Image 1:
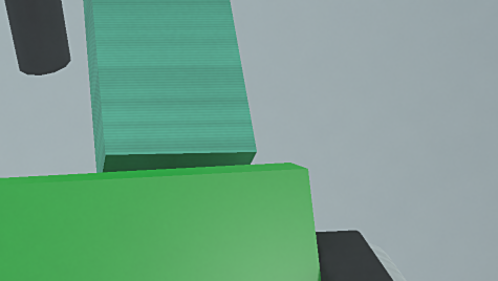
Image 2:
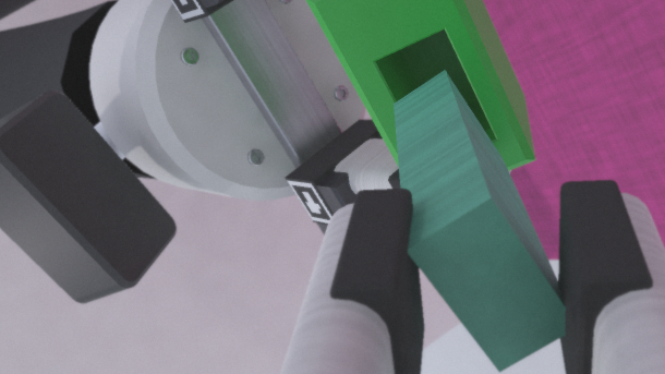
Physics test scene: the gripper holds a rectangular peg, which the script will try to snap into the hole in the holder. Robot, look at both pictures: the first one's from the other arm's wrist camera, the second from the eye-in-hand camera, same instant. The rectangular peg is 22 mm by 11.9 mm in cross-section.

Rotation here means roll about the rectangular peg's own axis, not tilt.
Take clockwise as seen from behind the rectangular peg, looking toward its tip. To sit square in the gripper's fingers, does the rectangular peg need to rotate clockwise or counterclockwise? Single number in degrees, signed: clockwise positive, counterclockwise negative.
29.3
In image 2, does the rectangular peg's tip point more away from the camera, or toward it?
away
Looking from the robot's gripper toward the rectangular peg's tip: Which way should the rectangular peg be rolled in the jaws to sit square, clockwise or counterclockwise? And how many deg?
clockwise, 29.3°
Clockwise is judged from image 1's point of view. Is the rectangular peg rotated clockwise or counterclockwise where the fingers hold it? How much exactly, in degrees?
clockwise, 29.3°
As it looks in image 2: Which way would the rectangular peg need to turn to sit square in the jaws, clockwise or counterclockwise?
clockwise
